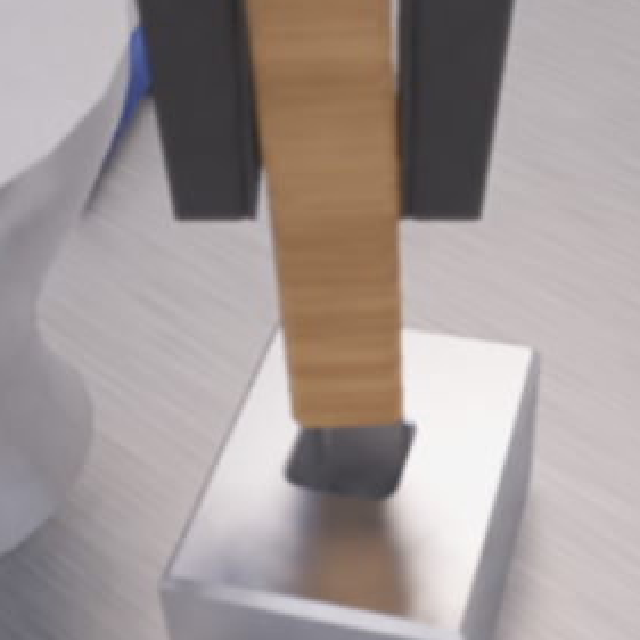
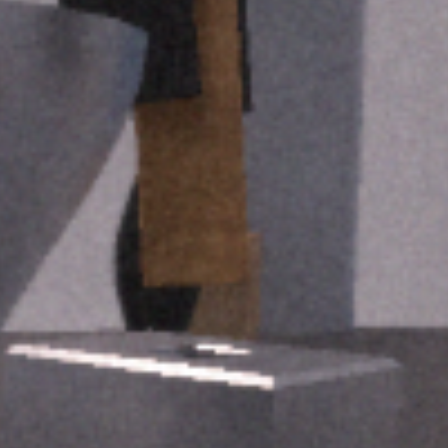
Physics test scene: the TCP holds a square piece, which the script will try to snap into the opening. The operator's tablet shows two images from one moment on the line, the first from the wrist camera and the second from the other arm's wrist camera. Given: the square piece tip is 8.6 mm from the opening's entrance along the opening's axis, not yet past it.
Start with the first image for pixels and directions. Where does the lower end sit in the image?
[347, 388]
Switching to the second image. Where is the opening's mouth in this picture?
[195, 351]
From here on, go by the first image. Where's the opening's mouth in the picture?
[350, 449]
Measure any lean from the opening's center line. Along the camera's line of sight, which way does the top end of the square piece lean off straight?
Away from the camera
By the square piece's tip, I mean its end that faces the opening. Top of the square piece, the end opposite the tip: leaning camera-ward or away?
Away
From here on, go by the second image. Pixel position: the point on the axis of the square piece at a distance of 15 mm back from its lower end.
[191, 160]
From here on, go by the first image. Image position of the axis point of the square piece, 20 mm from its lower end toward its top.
[335, 215]
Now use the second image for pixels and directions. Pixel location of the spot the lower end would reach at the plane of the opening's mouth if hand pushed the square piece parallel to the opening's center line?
[194, 350]
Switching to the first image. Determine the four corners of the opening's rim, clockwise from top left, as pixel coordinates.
[311, 401], [419, 418], [392, 501], [279, 481]
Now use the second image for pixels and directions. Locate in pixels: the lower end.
[197, 282]
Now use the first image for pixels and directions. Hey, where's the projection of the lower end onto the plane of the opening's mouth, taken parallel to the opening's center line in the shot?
[351, 448]
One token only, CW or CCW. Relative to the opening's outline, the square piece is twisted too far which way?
CCW
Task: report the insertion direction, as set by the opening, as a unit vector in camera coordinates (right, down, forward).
[0.04, 0.70, 0.71]
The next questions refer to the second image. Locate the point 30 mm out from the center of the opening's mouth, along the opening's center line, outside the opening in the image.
[204, 108]
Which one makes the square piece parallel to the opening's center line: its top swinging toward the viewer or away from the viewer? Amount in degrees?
1° toward
